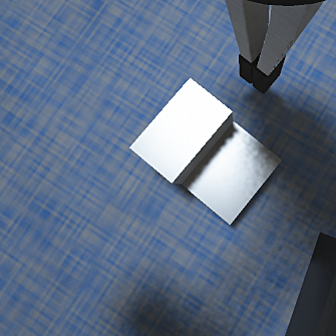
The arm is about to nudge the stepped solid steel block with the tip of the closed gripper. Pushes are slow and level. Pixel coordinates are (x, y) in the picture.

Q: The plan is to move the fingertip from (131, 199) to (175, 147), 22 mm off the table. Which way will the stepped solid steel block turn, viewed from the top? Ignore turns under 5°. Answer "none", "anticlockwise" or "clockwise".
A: clockwise
